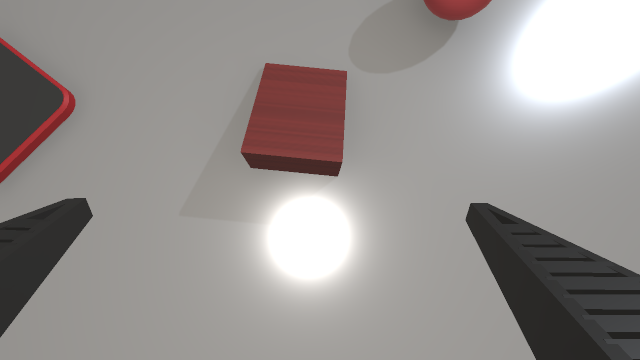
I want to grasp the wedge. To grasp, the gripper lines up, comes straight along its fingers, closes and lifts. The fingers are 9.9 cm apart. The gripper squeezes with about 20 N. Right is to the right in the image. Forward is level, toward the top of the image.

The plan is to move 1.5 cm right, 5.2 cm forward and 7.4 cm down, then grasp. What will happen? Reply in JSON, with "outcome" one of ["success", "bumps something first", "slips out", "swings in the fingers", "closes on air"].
{"outcome": "success"}

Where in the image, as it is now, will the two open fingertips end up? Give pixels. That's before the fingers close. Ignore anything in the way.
[229, 130] and [420, 133]
